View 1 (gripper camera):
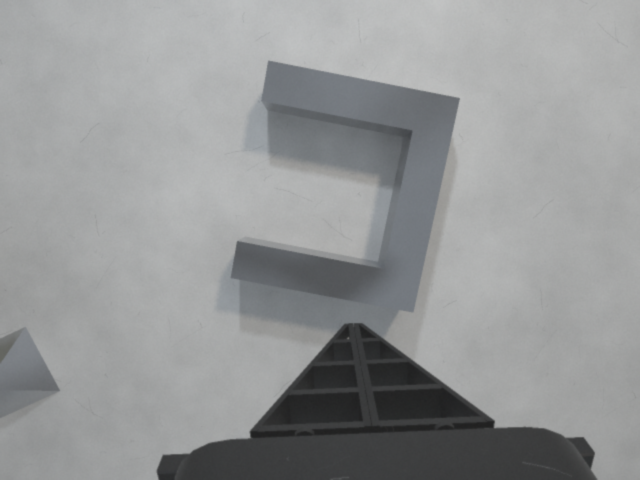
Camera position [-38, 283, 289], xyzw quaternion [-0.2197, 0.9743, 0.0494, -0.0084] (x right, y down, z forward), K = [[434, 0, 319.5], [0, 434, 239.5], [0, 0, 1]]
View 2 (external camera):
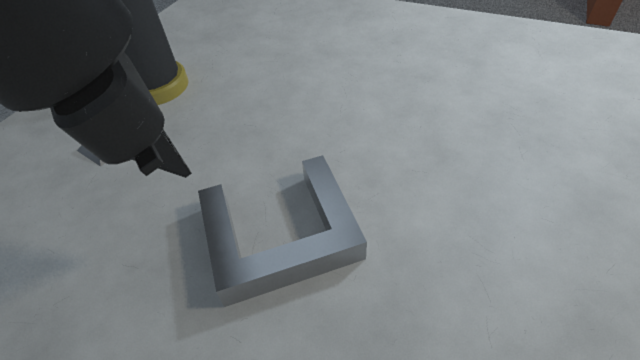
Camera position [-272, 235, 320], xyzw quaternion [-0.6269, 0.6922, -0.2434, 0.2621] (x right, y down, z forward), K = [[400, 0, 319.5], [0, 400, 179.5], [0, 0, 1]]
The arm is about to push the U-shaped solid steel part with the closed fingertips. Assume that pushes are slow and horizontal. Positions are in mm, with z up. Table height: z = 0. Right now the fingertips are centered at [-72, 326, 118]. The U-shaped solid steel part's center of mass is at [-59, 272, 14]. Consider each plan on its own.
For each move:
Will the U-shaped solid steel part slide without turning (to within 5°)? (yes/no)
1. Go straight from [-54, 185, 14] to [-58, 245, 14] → yes
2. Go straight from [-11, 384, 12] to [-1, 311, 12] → no
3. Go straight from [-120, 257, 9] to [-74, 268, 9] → yes
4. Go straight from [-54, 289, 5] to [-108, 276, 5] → no
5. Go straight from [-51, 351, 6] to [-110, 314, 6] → no
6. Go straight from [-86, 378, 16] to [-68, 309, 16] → yes
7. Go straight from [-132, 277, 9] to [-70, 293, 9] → no
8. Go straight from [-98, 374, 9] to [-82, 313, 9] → yes
